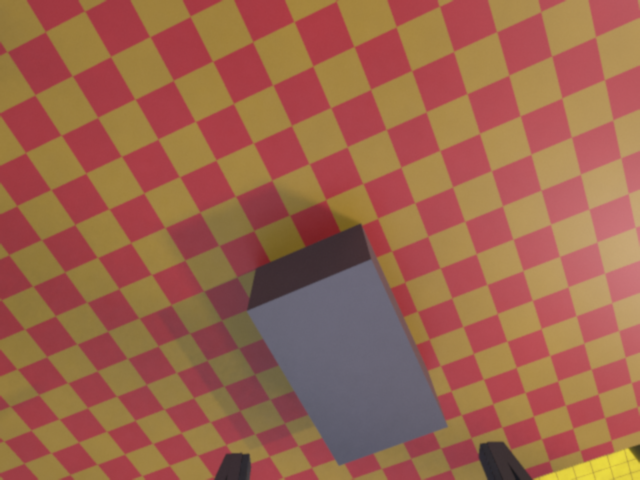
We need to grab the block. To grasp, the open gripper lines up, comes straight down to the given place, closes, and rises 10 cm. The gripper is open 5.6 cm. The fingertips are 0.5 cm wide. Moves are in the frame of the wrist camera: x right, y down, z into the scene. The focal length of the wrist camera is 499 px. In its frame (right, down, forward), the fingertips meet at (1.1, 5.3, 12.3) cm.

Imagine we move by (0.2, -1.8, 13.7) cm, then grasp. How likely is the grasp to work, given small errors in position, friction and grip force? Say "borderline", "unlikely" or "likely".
unlikely

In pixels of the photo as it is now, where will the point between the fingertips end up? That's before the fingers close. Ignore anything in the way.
(344, 305)

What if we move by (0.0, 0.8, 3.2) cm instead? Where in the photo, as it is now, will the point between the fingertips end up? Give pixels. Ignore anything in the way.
(355, 437)

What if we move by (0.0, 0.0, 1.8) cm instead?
(359, 426)

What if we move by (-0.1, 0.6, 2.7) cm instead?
(351, 436)

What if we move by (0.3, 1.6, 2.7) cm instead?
(368, 469)

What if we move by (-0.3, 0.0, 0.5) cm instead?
(351, 446)

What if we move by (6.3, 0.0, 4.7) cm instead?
(538, 394)

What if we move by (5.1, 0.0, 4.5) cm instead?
(504, 395)
